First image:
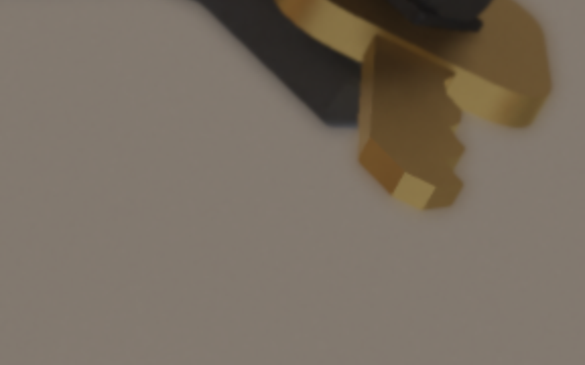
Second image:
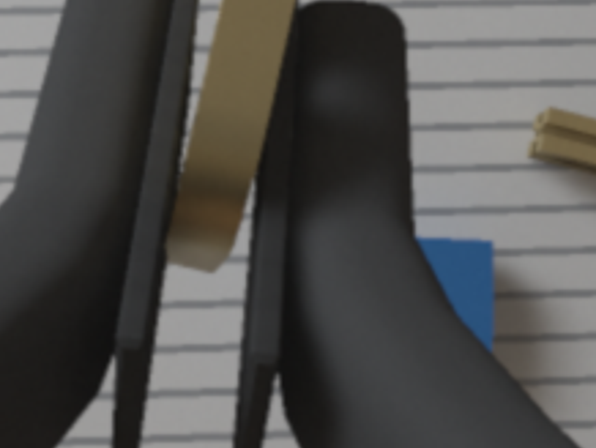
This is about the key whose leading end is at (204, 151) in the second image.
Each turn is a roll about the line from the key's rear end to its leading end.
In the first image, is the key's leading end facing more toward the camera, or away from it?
toward
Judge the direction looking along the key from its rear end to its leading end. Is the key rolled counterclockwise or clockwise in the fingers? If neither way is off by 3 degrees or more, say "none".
clockwise
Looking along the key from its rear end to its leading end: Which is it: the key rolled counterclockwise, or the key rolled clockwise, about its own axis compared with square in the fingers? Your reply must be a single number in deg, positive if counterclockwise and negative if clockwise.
-6
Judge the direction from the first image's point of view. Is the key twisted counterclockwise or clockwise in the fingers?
counterclockwise
